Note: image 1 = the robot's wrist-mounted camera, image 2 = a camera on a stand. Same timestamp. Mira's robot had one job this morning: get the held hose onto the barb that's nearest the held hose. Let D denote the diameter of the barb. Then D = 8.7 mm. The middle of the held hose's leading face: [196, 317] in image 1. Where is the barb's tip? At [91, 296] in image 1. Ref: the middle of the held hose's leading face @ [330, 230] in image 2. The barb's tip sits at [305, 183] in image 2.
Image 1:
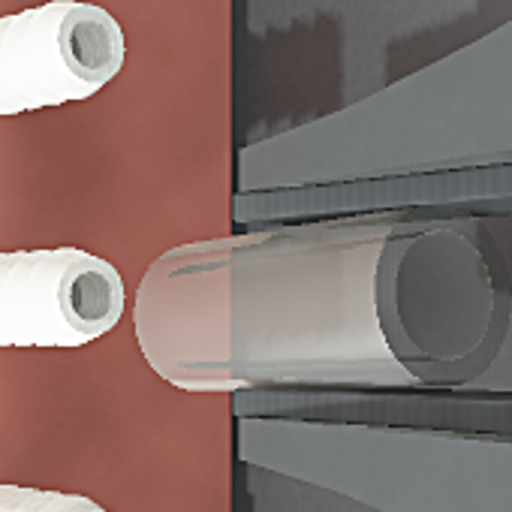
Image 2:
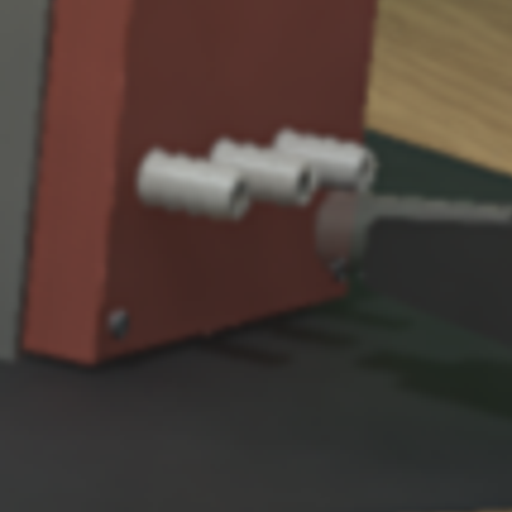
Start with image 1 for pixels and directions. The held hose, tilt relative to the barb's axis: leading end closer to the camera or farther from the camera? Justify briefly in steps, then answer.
If it were straight, the held hose would be seen about 37° from end-on
It's seen about 33° from end-on
Its back end leans 37 - 33 = 4° closer to the camera, so its leading end points farther from the camera
Final answer: Farther
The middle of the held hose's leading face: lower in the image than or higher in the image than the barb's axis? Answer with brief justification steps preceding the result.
Leading end at [196, 317], barb at [91, 296]
Gap along the axis ≈ 6.4 mm
Pushed straight on, it lands at [153, 317]
Its miss has a component of 22.9 px down in the image
Scale that way ≈ 11.3 px/mm
Offset = 22.9 / 11.3 = 2.0 mm
Final answer: Lower
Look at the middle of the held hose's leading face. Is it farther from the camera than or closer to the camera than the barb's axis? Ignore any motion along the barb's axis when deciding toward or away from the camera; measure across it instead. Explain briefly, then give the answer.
Image 1: leading end at [196, 317], barb at [91, 296]
Image 2: leading end at [330, 230], barb at [305, 183]
Let g be the gap along the axis, d the offset away from image 1's camera, and s the offset downward in image 1
s ≈ 2.0 mm
In image 1 it looks 8.9 mm out along the axis: 0.54 g + 0.84 d - 0.01 s = 8.9
In image 2 it looks 5.5 mm out along the axis: 0.9 g + 0.09 d - 0.43 s = 5.5
Solving: g = 6.4 mm, d = 6.5 mm
Final answer: Farther
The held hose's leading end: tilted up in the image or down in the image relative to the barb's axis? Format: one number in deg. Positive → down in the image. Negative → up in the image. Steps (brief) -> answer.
Leading end at [196, 317]
30 mm back along its center line: [427, 296]
If it were straight, that would be at [451, 314]
The difference has a component of 18.8 px up in the image
At about 14.11 px/mm, that's 18.8 / 14.11 = 1.3 mm
Its back end leans asin(1.3 / 30) = 2° that way, so its leading end points down in the image
Final answer: 2
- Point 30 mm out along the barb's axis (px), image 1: [322, 288]
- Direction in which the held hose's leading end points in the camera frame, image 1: [-0.63, 0.04, 0.78]
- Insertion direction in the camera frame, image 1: [-0.69, 0.00, 0.72]
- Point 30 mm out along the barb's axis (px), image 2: [473, 214]
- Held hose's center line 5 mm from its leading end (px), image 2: [359, 233]
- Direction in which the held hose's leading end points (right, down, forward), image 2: [-0.93, -0.10, 0.37]
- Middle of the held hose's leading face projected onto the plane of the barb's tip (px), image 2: [295, 224]
